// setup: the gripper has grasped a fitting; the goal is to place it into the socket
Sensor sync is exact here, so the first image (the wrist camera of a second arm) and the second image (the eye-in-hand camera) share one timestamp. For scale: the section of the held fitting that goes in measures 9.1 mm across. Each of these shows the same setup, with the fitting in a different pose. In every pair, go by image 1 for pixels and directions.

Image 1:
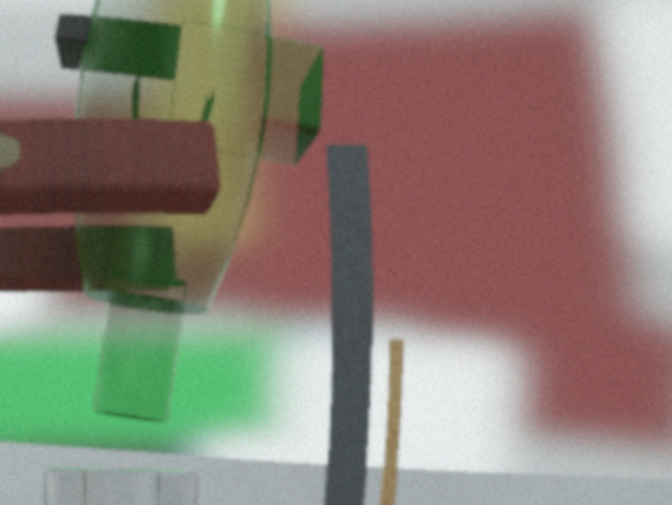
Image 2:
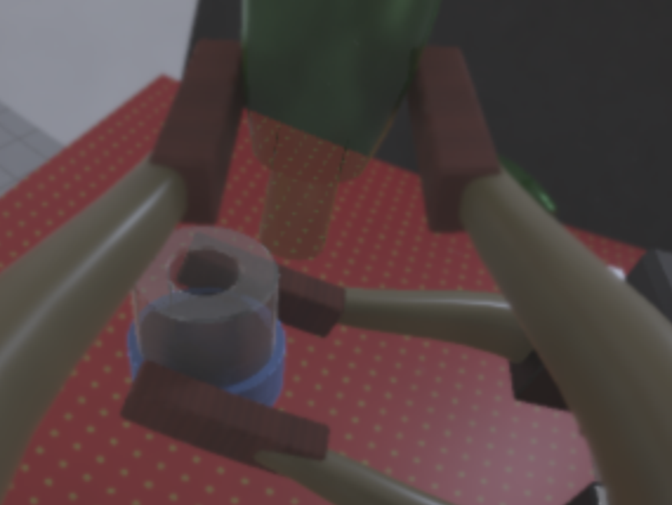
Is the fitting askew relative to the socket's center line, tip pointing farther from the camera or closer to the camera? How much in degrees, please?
6° farther

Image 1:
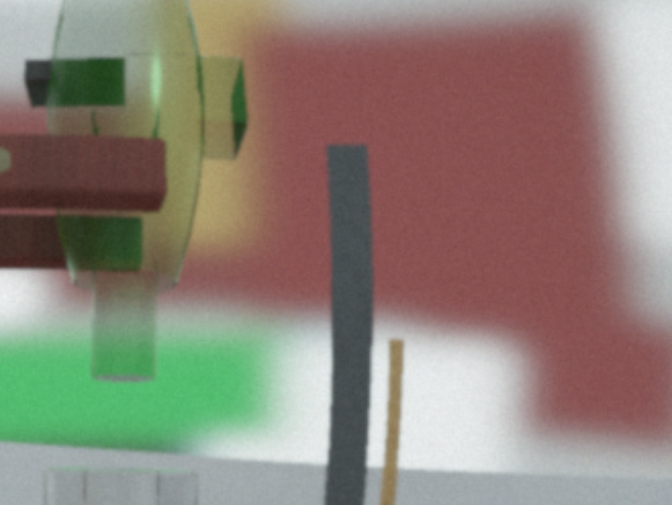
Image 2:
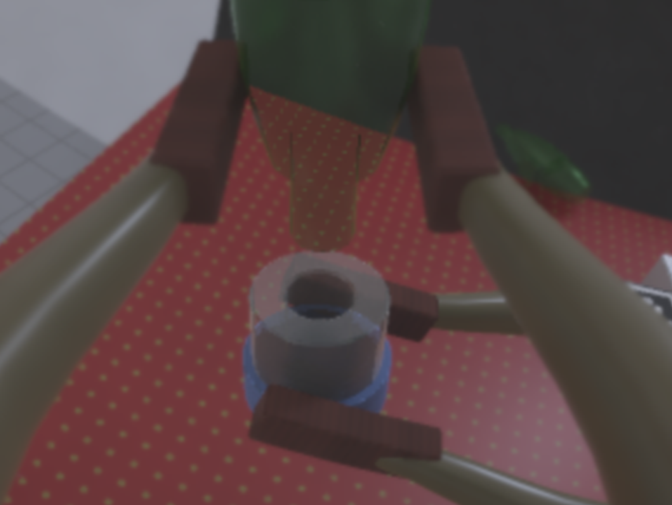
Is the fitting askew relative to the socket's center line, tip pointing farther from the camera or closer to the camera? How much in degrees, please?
0°

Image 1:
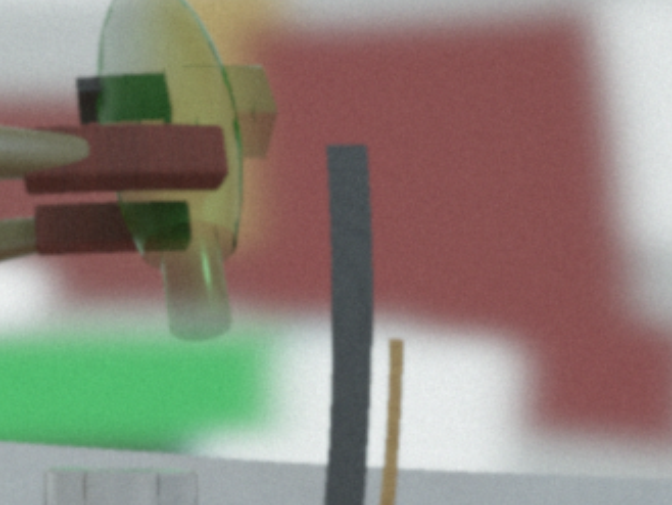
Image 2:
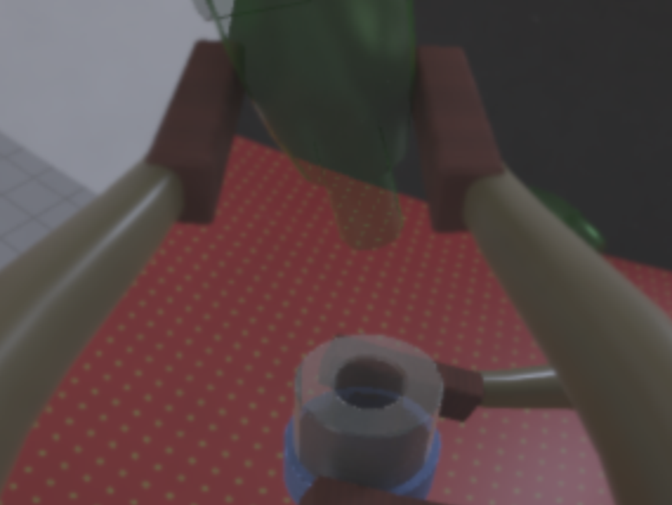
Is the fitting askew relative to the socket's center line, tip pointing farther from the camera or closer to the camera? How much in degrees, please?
14° closer

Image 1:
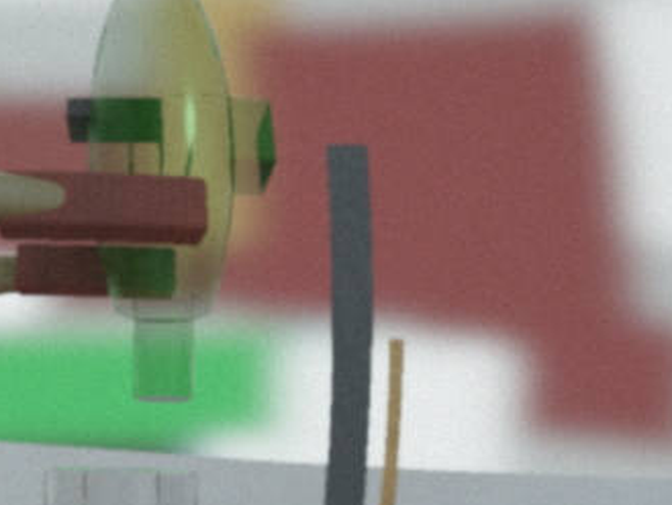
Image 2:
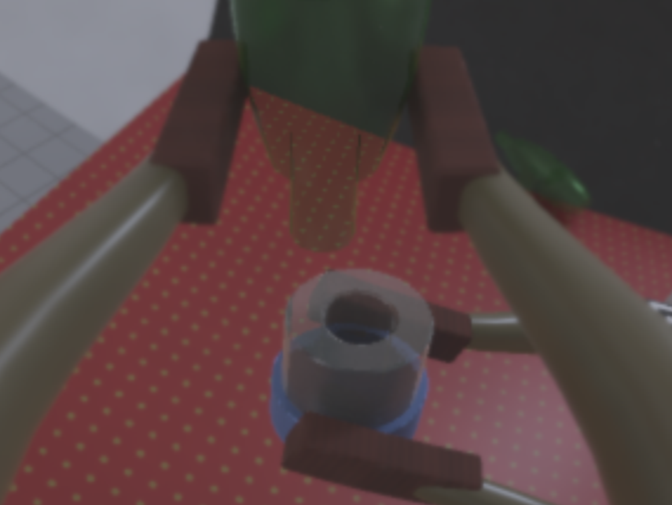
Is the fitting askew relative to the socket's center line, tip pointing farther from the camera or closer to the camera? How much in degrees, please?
2° closer

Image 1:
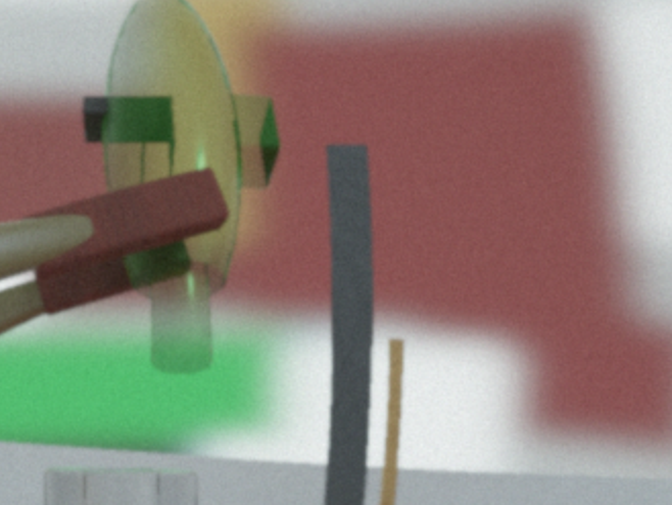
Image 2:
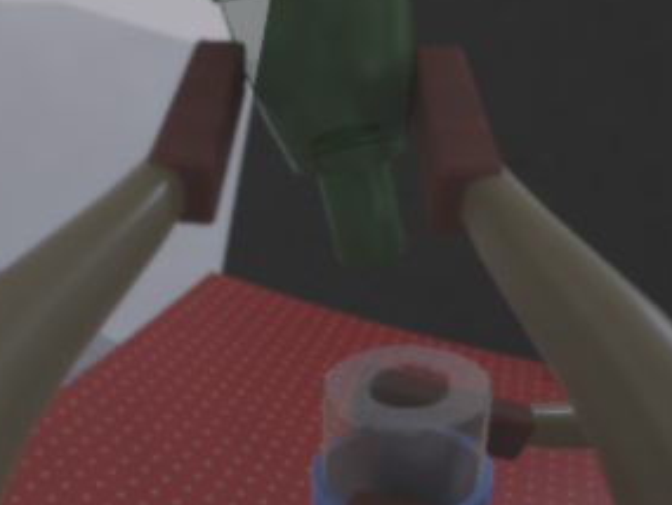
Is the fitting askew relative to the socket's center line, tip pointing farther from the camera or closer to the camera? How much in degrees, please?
12° closer

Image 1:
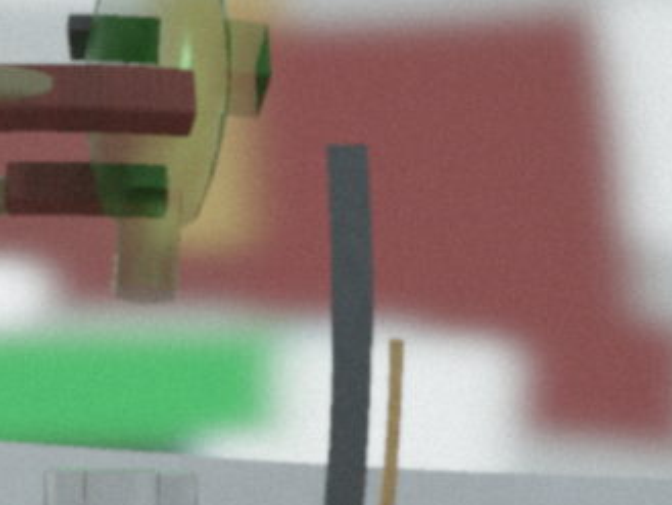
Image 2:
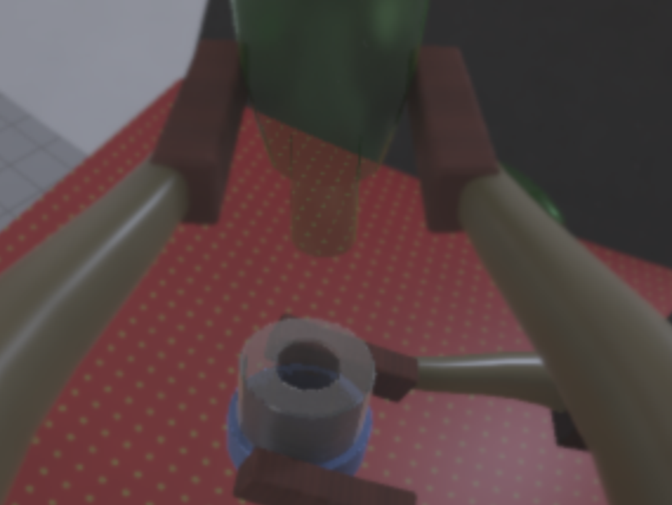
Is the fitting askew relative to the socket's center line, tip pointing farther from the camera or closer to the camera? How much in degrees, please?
5° closer
